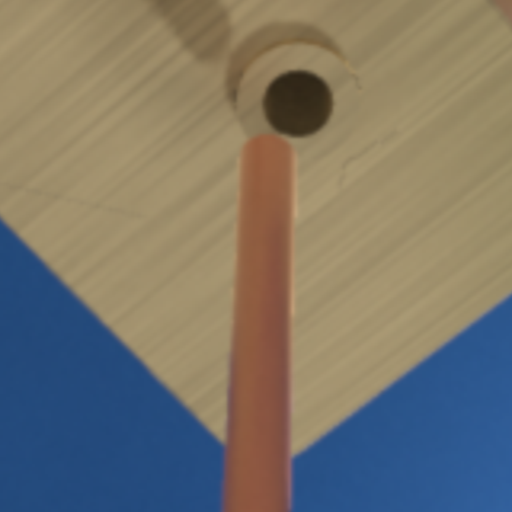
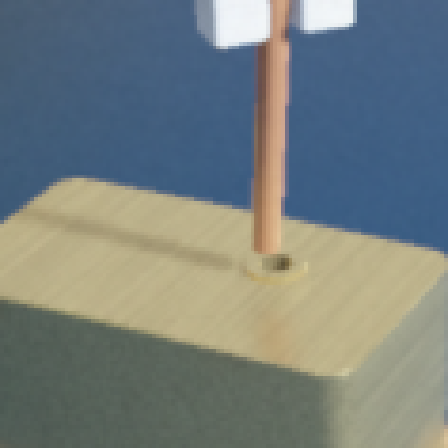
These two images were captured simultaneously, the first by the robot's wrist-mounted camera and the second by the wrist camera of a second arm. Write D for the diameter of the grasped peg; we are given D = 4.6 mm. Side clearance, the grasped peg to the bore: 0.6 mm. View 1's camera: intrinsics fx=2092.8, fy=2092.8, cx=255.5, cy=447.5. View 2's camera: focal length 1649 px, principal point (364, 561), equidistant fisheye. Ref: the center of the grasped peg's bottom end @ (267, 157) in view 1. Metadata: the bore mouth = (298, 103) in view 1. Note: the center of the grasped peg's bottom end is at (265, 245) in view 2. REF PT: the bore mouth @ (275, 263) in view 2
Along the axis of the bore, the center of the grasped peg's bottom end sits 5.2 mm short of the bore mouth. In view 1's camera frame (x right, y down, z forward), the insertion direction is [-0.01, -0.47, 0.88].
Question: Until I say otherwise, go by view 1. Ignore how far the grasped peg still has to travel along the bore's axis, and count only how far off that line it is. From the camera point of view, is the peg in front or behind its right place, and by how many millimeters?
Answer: Behind, 2.5 mm

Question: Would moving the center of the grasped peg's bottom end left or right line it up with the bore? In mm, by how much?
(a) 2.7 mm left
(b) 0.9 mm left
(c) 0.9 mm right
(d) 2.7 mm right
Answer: d

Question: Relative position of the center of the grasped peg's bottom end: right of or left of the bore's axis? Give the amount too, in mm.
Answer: left, 2.7 mm

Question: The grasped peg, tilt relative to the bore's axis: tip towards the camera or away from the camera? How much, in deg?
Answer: towards, 15°

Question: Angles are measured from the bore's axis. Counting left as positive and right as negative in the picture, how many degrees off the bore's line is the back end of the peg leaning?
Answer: 3°

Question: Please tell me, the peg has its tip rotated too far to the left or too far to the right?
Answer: Too far to the right.
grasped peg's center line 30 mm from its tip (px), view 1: (259, 411)
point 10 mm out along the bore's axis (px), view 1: (301, 146)
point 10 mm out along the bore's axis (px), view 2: (273, 209)
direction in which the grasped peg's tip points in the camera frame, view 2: [-0.07, 0.59, 0.81]
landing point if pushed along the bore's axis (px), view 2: (267, 273)
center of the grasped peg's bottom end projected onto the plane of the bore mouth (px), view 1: (266, 135)

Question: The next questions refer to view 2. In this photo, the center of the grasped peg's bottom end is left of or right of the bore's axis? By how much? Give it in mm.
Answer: left, 1.5 mm

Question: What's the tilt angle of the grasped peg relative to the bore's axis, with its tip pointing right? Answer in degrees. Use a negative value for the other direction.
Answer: -3
